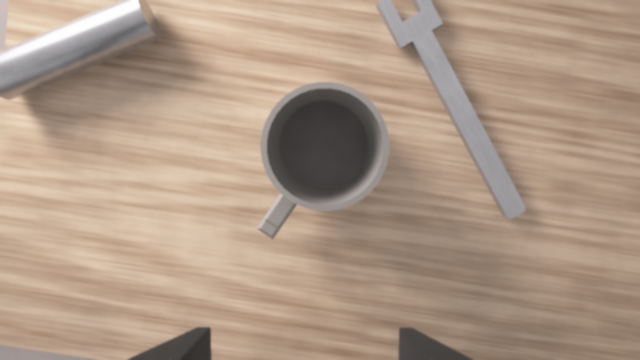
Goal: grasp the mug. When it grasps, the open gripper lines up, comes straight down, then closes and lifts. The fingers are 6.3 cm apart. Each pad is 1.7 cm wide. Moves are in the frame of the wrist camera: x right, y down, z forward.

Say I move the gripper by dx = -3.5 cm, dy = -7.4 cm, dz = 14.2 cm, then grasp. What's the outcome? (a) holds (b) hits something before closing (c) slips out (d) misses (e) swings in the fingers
a
